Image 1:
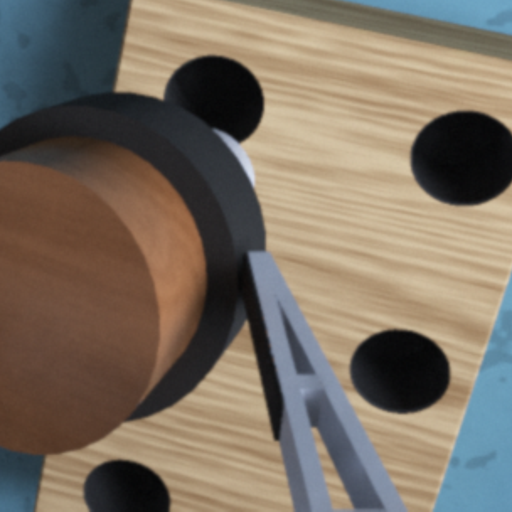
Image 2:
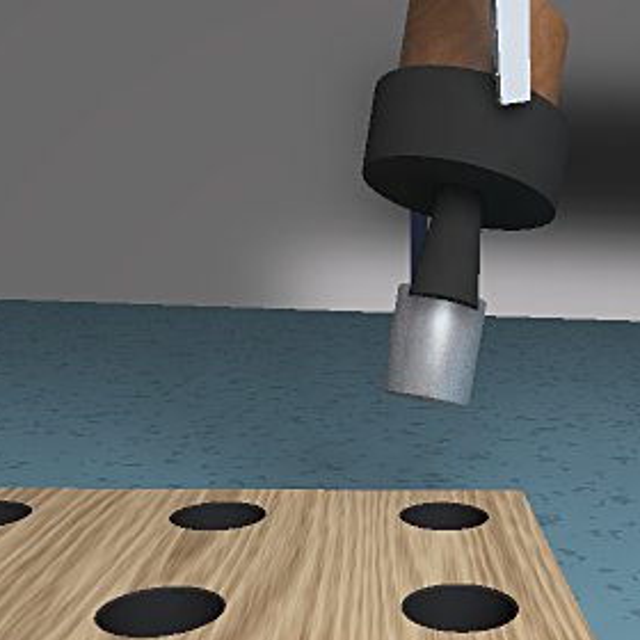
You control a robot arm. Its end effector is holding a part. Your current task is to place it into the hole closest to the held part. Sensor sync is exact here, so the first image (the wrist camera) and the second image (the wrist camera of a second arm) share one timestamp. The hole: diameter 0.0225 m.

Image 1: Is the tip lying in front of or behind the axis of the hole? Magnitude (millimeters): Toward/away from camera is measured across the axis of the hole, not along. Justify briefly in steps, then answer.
Image 1: tip at (204, 178), hole at (213, 102)
Image 2: tip at (425, 399), hole at (444, 515)
Let g be the gap along the axis, d the offset away from image 1's camera, and s the offset to the right in image 1
s ≈ 0.6 mm
In image 1 it looks 15.8 mm out along the axis: 0.35 g + 0.94 d = 15.8
In image 2 it looks 28.7 mm out along the axis: 0.95 g - 0.04 d - 0.31 s = 28.7
Solving: g = 30.6 mm, d = 5.4 mm
Answer: 5.4 mm behind

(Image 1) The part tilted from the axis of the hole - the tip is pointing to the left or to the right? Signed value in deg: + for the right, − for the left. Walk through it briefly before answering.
Tip at (204, 178)
50 mm back along its center line: (121, 235)
If it were straight, that would be at (183, 306)
The difference has a component of 72.2 px to the left
At about 6.16 px/mm, that's 72.2 / 6.16 = 11.7 mm
Its tail end leans asin(11.7 / 50) = 14° that way, so its tip points to the right
Answer: 14

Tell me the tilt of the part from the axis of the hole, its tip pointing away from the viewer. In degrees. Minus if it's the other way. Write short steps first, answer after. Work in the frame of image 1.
Tip at (204, 178)
50 mm back along its center line: (121, 235)
If it were straight, that would be at (183, 306)
The difference has a component of 50.3 px toward the viewer
At about 5.44 px/mm, that's 50.3 / 5.44 = 9.2 mm
Its tail end leans asin(9.2 / 50) = 11° that way, so its tip points away from the viewer
Answer: 11

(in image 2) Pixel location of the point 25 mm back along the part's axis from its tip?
(442, 297)

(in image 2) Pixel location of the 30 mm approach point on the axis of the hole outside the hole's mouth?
(445, 401)

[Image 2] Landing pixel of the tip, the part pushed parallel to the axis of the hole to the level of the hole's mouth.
(424, 516)

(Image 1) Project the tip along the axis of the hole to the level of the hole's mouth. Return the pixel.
(212, 123)
